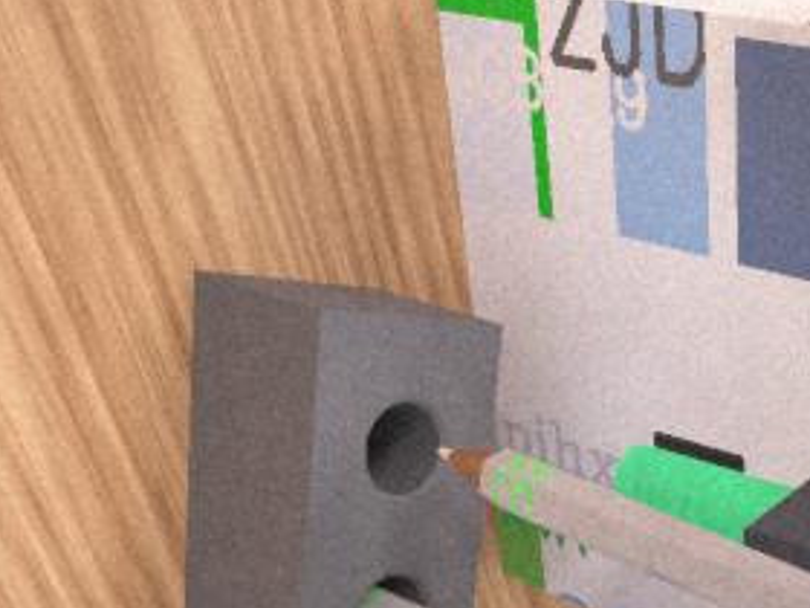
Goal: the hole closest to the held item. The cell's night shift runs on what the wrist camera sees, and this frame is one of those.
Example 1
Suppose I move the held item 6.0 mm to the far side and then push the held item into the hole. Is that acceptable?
No. Swing the held item's back end 2° toward the top of the picture and 5° to the far side, pivoting on its leading end. Then make that move, and push it straight in.
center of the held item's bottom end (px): (440, 450)
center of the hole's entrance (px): (406, 450)
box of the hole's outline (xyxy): [368, 404, 443, 496]
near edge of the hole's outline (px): (371, 437)
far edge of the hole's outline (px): (440, 462)
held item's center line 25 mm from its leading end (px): (546, 496)
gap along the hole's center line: 13.3 mm
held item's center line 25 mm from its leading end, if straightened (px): (559, 493)
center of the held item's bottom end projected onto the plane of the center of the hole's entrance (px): (381, 429)
